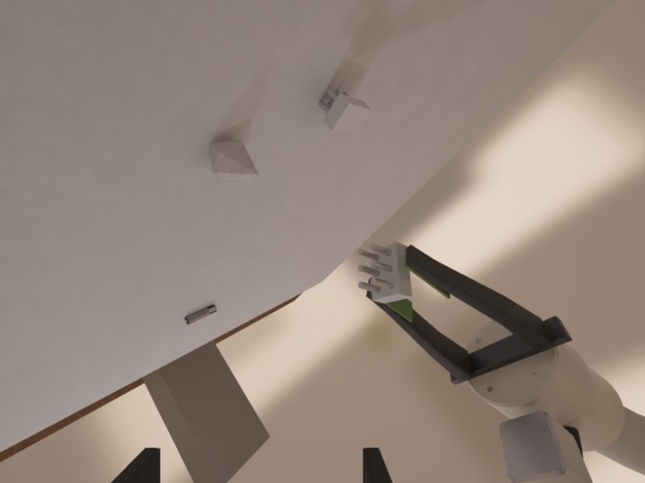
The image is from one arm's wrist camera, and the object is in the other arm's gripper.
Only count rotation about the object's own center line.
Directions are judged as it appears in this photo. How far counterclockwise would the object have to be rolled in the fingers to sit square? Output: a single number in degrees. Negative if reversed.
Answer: 19
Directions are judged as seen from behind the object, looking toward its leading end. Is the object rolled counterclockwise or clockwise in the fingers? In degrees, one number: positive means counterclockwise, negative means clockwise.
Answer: 19
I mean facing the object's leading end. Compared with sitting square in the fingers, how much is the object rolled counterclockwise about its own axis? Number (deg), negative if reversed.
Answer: -19
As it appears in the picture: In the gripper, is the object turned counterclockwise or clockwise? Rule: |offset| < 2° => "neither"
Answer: Clockwise
